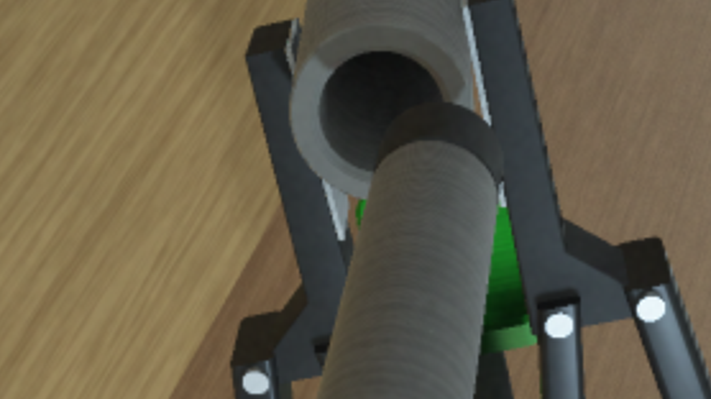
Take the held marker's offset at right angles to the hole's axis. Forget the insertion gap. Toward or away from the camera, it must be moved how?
Away from the camera
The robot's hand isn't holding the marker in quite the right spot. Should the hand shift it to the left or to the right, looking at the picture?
It should shift it to the left.
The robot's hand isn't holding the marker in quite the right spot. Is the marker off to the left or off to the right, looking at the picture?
It's off to the right.
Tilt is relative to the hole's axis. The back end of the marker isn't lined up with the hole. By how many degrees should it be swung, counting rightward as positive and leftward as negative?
+6°
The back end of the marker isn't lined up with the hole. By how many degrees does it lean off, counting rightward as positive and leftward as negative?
-6°
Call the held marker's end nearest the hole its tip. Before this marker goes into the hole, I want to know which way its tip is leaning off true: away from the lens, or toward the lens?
Toward the lens
